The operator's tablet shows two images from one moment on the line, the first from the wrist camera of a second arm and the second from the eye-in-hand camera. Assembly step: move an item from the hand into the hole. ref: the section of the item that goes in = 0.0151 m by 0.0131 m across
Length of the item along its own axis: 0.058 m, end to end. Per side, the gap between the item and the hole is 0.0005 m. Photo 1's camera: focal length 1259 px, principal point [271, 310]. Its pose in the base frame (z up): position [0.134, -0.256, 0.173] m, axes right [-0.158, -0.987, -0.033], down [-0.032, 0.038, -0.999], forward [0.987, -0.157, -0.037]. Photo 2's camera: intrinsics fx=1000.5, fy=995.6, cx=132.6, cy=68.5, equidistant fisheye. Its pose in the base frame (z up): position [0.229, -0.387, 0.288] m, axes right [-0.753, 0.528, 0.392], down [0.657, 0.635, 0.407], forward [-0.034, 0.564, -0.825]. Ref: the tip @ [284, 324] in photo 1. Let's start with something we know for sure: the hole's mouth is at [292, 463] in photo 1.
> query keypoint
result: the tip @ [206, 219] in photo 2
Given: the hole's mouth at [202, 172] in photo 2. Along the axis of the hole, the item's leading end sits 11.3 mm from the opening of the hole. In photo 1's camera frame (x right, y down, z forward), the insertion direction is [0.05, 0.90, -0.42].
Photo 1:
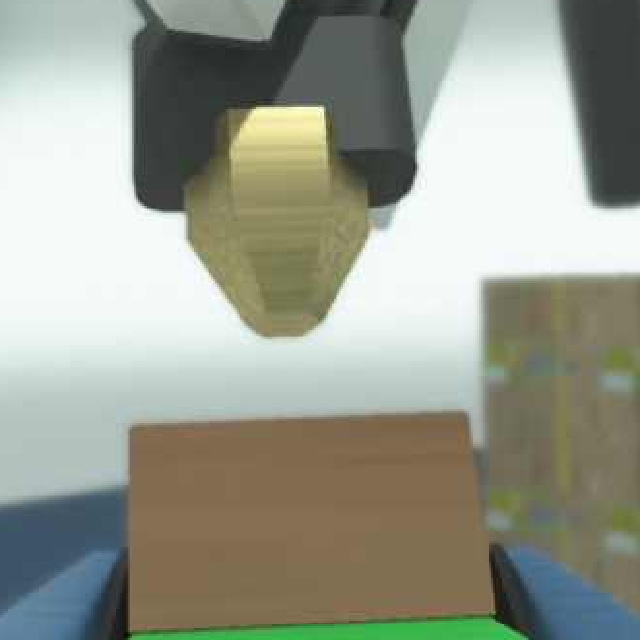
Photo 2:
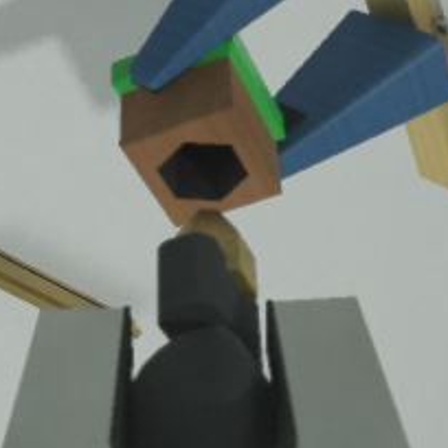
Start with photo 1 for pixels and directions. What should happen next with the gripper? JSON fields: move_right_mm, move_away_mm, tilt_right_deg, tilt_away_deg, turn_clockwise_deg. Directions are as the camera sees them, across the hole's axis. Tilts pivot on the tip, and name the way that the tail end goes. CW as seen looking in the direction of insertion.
{"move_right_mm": 0.0, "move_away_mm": 0.3, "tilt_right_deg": 0, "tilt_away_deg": 0, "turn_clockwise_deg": 0}
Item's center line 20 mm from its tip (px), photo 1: [270, 111]
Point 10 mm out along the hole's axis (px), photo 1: [284, 341]
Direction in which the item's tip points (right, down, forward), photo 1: [0.05, 0.90, -0.42]
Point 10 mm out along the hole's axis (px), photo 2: [204, 214]
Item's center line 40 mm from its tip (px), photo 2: [215, 429]
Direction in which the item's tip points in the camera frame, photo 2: [0.02, -0.63, 0.78]
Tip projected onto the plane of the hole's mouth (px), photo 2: [204, 171]
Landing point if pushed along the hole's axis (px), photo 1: [292, 461]
